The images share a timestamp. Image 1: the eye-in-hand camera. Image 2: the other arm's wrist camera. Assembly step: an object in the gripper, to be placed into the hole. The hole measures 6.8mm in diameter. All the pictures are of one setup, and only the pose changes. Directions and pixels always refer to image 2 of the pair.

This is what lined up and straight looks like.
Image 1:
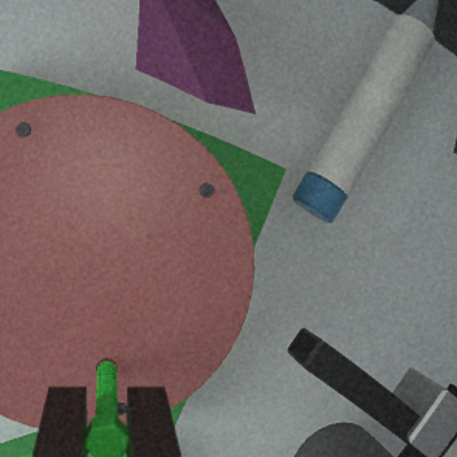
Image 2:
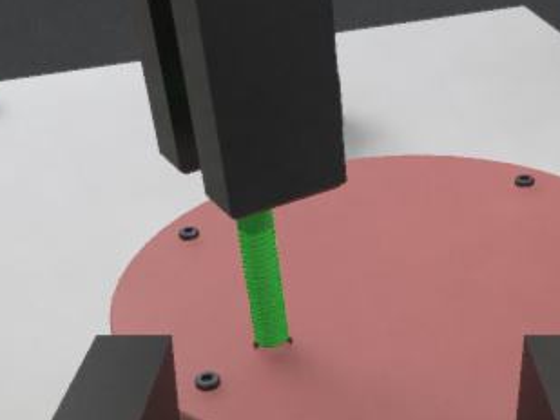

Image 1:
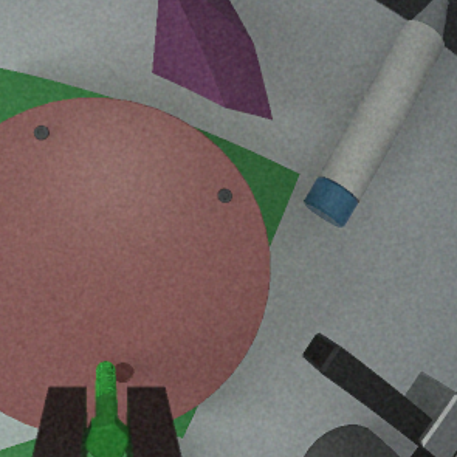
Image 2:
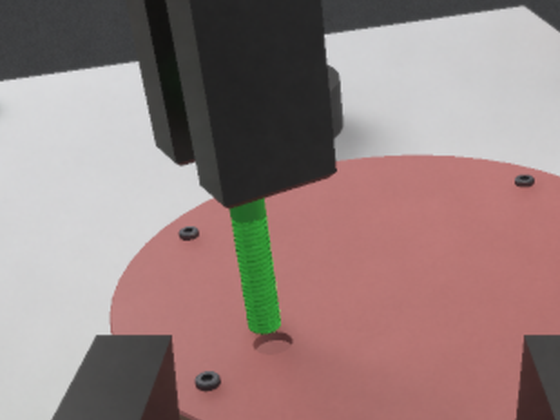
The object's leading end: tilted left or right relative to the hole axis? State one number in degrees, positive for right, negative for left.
0
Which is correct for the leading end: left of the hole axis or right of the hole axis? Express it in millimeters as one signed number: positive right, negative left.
-0.9

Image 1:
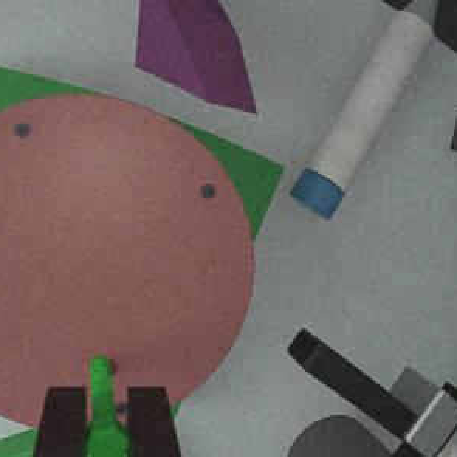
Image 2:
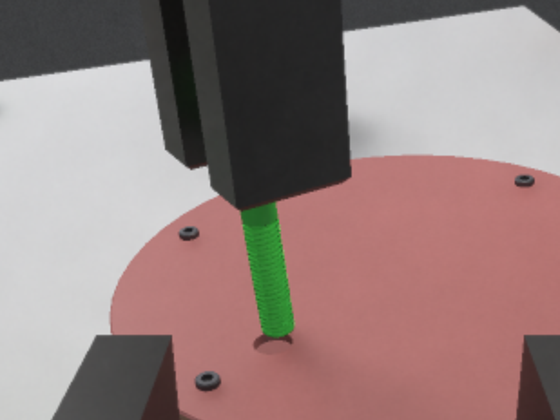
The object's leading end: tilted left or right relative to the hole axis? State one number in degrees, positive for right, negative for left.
+1
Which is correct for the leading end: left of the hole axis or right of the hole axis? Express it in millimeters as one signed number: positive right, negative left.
+1.3

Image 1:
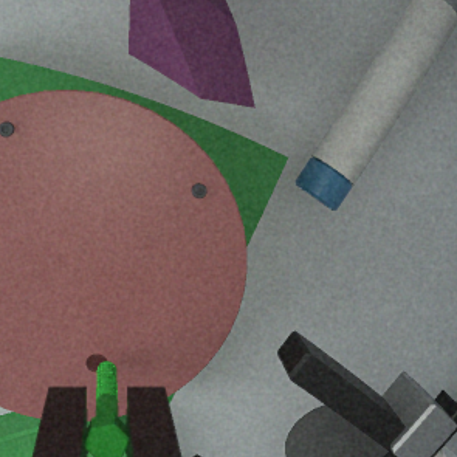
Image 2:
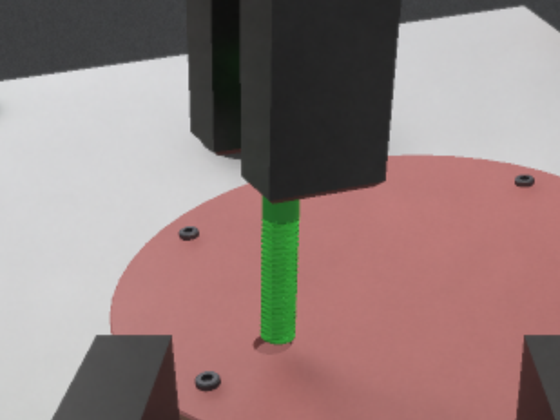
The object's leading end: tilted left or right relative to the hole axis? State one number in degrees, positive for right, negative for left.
-8
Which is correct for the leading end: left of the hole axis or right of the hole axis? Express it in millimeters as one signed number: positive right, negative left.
+1.0
